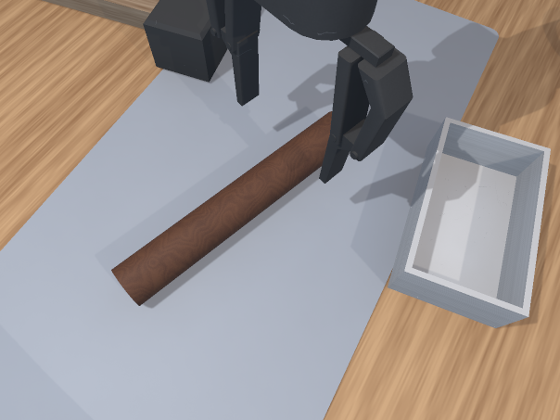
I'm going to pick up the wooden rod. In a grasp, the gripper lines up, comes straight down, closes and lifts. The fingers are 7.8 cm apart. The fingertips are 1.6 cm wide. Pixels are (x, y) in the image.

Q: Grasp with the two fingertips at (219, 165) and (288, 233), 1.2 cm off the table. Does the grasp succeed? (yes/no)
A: yes
